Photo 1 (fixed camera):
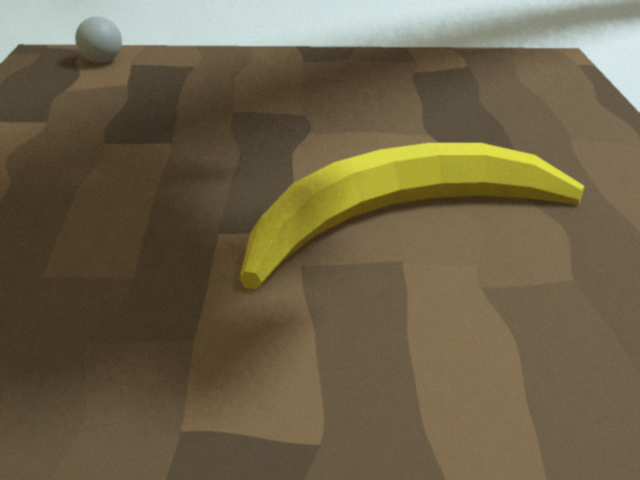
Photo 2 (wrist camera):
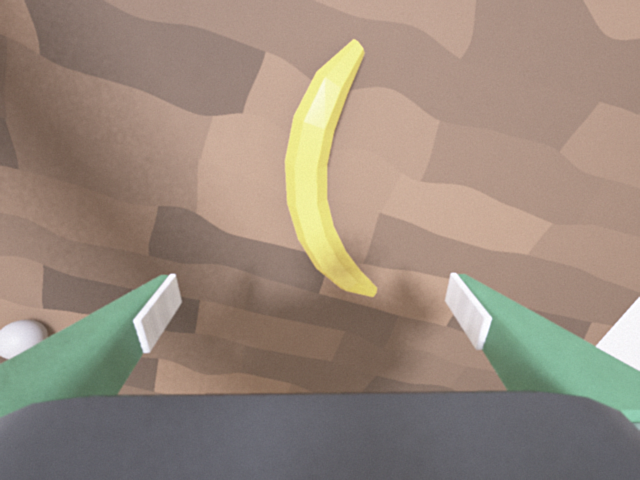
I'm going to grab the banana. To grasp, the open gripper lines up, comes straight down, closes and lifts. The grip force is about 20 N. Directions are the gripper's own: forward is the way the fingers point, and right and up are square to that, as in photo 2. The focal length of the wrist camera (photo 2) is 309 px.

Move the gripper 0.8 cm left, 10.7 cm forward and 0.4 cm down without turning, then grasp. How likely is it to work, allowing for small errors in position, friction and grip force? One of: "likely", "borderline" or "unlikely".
borderline
